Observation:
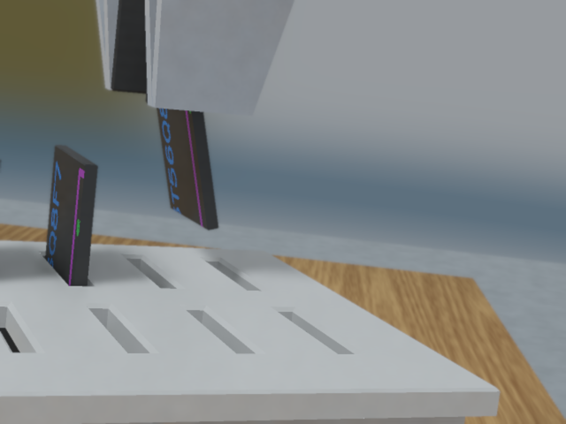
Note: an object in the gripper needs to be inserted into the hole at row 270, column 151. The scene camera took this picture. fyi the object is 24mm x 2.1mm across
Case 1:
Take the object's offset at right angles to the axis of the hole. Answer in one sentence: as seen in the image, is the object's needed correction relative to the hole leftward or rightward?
Its needed correction is leftward.

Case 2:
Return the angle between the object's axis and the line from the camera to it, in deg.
78°

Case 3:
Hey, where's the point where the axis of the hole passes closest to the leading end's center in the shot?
(156, 226)

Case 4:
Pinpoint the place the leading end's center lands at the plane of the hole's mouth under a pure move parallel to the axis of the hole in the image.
(189, 260)

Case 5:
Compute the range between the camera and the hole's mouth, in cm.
21.0 cm

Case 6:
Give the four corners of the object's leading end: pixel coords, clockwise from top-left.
(170, 209), (181, 207), (219, 228), (207, 230)

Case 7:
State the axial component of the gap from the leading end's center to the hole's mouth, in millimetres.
8 mm

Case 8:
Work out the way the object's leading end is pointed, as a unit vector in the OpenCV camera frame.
[0.12, 0.97, 0.21]

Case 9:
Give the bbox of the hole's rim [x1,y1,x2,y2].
[124, 254, 181, 288]

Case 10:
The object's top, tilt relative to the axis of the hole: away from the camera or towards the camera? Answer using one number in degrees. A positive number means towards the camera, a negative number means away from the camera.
3

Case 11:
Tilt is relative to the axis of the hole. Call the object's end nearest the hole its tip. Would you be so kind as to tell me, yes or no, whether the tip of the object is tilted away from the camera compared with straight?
Yes

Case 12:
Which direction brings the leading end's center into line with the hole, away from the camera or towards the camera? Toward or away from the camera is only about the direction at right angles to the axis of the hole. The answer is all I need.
towards

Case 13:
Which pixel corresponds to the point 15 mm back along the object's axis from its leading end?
(182, 137)

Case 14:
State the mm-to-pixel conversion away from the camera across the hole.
1.2

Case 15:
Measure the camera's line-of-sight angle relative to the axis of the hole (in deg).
78°

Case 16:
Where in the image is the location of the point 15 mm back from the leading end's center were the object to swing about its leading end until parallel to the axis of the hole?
(202, 136)

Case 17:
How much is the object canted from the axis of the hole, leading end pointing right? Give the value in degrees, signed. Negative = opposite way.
13

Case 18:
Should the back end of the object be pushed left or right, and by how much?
Right, 13°

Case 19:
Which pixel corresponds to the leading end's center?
(193, 218)
